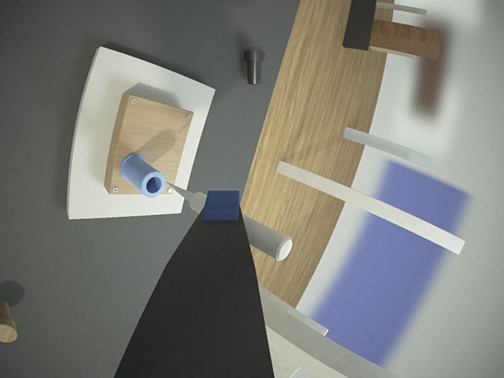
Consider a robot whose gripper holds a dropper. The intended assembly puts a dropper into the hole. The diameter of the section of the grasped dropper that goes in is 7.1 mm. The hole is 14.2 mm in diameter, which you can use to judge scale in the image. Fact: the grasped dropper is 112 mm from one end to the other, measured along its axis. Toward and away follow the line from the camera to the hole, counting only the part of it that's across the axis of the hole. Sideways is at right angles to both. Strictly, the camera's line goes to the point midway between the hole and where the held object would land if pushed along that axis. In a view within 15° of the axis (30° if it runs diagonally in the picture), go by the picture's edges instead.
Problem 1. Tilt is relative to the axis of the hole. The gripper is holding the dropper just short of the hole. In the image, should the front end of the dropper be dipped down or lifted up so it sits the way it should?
up
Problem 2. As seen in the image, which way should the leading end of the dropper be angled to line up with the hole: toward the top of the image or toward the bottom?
top
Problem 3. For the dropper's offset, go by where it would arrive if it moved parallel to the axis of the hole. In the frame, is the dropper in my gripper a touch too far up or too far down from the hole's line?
up
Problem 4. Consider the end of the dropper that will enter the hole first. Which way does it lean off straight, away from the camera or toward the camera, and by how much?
Away from the camera, 5°
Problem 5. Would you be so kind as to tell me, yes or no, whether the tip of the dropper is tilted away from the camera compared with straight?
Yes
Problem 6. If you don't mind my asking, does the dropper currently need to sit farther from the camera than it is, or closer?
closer
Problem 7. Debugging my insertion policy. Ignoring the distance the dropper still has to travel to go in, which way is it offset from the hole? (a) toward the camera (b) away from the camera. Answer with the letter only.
b
